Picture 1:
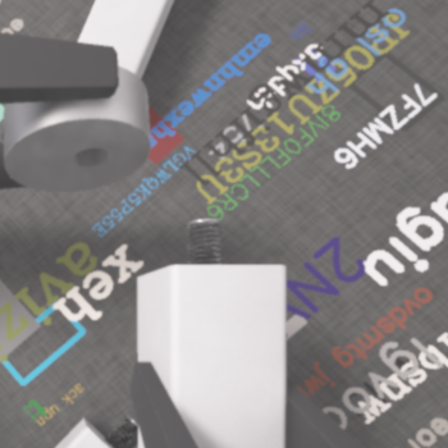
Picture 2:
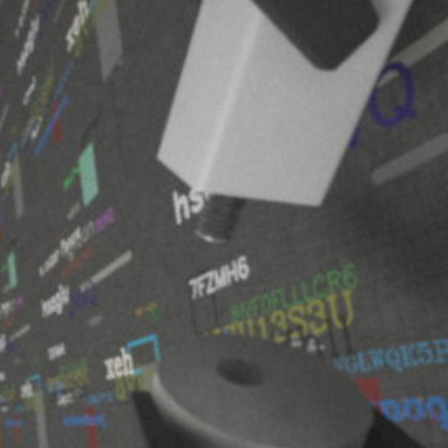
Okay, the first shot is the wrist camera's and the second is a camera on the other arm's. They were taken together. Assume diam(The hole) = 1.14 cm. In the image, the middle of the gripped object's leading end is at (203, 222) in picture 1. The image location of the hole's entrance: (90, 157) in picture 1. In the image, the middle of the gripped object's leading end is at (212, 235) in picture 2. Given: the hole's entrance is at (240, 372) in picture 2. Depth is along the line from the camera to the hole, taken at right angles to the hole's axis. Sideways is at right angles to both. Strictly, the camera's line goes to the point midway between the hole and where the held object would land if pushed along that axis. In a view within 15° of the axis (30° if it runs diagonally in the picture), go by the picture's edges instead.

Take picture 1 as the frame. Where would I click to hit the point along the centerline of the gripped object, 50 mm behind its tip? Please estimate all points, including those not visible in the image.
(203, 381)

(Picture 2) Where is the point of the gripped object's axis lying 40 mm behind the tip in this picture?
(269, 78)

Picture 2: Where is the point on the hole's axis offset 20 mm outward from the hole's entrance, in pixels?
(261, 297)

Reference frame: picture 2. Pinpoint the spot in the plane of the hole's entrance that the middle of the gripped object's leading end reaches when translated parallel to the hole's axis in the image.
(197, 304)

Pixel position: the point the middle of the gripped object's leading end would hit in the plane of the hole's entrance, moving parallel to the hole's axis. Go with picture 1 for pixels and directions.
(198, 159)

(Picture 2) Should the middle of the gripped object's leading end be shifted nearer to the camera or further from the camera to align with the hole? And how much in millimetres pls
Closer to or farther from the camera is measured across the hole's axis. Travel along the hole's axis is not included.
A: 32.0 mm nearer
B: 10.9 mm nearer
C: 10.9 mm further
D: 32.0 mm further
A

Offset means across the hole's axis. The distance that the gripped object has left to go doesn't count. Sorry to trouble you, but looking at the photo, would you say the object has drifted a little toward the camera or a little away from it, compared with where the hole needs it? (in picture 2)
away

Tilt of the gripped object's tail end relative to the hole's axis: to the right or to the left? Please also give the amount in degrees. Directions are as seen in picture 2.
Right, 7.0 deg

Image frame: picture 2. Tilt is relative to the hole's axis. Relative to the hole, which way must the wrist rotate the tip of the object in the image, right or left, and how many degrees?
Right, 7.0 degrees

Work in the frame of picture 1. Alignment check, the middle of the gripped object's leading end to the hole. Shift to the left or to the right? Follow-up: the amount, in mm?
Left, 32.0 mm
